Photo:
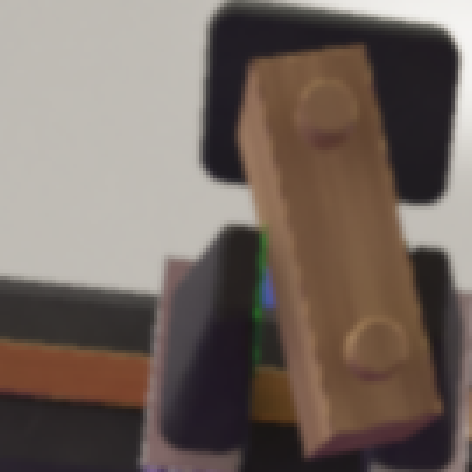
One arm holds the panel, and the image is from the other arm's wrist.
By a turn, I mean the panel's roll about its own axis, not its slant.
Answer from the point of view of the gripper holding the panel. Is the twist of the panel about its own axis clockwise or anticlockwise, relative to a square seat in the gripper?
Clockwise
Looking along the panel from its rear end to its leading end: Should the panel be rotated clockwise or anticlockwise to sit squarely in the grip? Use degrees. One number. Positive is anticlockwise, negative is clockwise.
17
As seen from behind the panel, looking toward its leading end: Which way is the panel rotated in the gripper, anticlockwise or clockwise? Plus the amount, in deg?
Clockwise, 17 deg
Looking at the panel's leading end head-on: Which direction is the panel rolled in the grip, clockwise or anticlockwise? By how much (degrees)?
Anticlockwise, 17 deg
